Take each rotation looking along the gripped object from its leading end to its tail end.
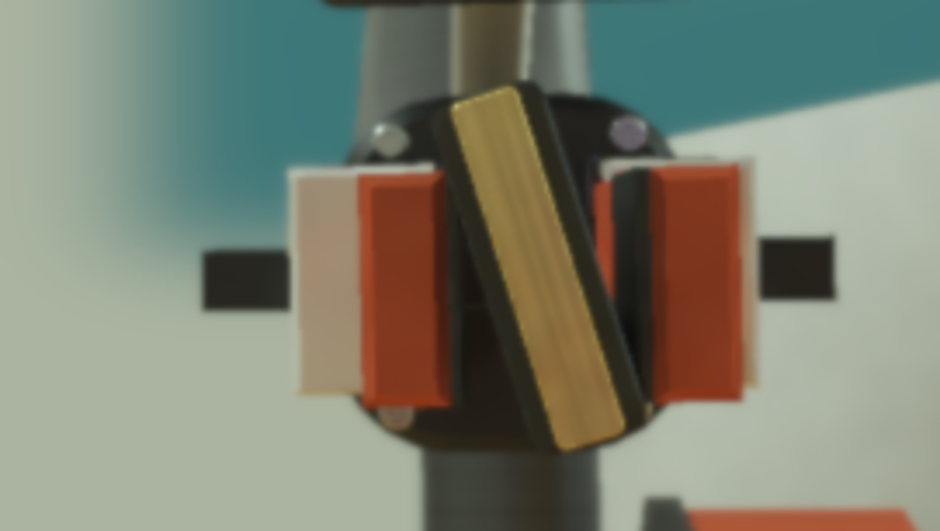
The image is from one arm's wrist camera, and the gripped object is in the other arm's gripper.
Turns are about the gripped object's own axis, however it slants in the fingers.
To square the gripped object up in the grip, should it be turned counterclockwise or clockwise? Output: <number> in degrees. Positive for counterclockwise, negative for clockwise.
-16
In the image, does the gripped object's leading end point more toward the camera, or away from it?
toward
